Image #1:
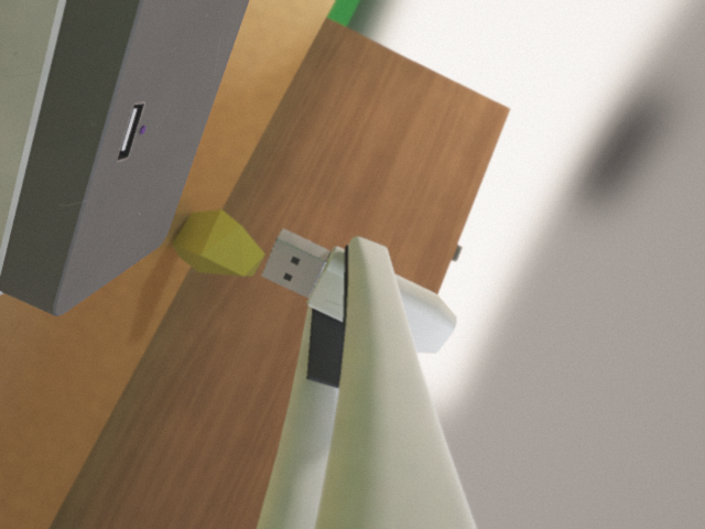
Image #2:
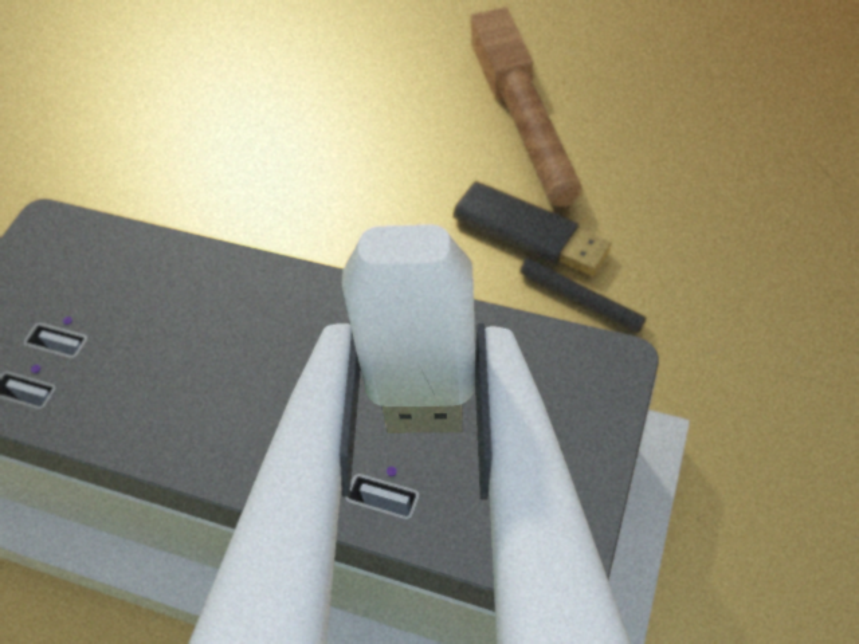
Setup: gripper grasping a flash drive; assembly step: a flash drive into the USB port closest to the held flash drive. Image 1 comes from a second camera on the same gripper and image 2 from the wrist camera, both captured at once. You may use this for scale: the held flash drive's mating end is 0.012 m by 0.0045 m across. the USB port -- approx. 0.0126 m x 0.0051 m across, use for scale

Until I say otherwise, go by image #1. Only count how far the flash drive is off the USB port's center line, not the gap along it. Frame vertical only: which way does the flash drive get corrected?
Toward the top

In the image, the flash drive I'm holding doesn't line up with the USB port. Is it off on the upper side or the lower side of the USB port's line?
lower

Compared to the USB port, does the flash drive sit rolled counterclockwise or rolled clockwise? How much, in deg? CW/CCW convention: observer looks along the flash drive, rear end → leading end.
Counterclockwise, 17.8 deg

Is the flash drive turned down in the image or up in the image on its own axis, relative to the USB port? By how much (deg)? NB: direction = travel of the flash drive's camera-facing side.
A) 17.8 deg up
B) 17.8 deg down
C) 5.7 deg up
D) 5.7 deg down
B

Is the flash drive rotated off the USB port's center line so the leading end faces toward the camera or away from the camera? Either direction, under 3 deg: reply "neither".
neither

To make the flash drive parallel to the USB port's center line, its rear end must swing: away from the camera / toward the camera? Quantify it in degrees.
Toward, 0.6 deg

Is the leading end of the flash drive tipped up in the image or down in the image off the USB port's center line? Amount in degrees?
Up, 0.5 deg

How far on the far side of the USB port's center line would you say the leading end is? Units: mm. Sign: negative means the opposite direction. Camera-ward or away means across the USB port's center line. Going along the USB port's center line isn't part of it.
4

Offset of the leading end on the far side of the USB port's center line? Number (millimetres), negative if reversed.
4
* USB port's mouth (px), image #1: (130, 132)
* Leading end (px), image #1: (271, 252)
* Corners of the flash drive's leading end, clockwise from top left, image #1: (282, 227), (267, 265), (260, 276), (276, 238)
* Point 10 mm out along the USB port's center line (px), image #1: (173, 152)
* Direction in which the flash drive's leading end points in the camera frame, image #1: [-0.90, -0.43, -0.06]
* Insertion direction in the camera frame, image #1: [-0.90, -0.42, -0.05]
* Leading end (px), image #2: (425, 420)
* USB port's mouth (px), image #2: (382, 496)
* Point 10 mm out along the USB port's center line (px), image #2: (376, 474)
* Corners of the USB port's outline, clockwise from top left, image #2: (356, 475), (417, 493), (408, 517), (347, 499)
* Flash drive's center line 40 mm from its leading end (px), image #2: (406, 265)
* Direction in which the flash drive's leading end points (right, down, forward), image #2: [0.05, 0.56, 0.83]
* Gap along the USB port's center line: 38 mm
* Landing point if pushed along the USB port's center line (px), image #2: (439, 511)
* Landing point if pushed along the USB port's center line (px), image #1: (116, 180)
